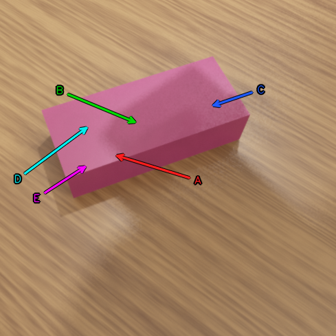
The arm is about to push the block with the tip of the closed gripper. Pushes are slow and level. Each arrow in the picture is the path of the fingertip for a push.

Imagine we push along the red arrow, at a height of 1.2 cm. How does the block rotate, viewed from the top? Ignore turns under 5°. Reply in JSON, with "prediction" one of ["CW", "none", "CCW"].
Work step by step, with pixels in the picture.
The push goes from (189, 177) to (117, 155).
In the picture, it goes mostly left.
The center of mass is at (145, 125).
The push's line passes below the center of mass.
Pushing left, below the center of mass, turns it clockwise.
Answer: {"prediction": "CW"}
